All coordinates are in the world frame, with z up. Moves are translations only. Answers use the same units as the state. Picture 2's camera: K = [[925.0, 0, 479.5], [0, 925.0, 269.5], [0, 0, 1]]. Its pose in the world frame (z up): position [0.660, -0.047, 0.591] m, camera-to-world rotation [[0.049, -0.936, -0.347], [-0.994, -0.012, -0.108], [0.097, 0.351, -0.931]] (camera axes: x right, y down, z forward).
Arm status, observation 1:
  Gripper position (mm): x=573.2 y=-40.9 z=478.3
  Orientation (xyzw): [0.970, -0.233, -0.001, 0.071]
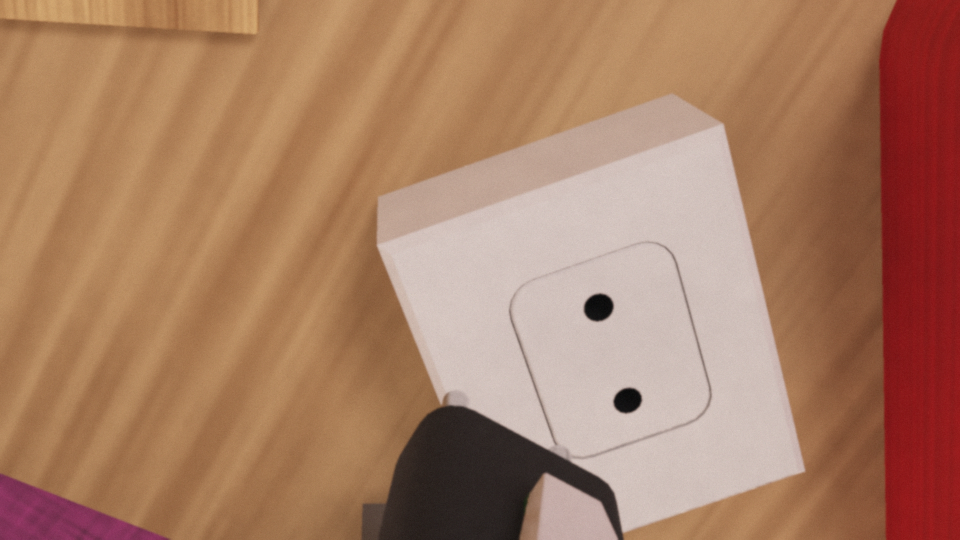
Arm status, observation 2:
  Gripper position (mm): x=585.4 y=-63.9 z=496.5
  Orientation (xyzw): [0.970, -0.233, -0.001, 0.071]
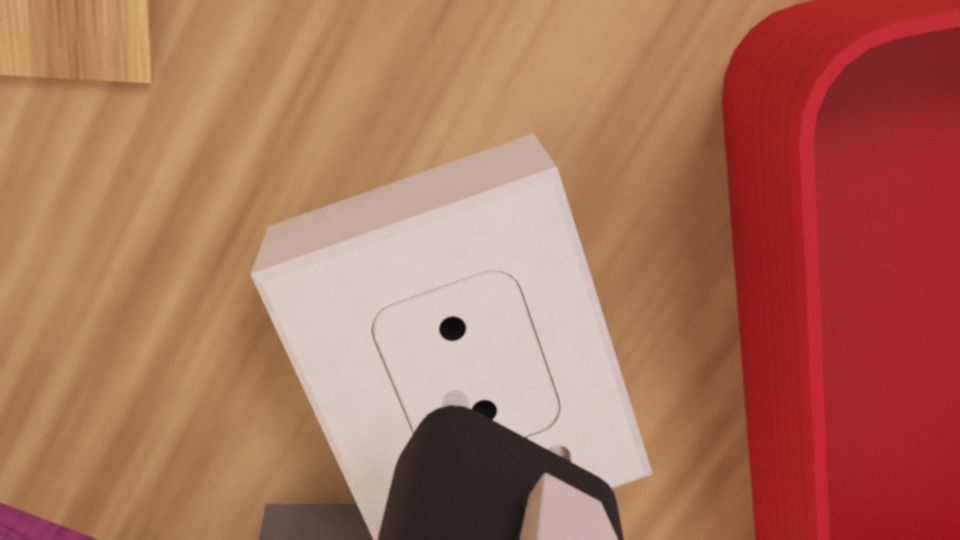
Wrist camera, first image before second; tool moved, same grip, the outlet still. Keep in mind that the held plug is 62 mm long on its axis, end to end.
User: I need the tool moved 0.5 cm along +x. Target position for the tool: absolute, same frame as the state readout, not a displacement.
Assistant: x=590.4 y=-63.9 z=496.5
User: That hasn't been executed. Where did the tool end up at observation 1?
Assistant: x=573.2 y=-40.9 z=478.3
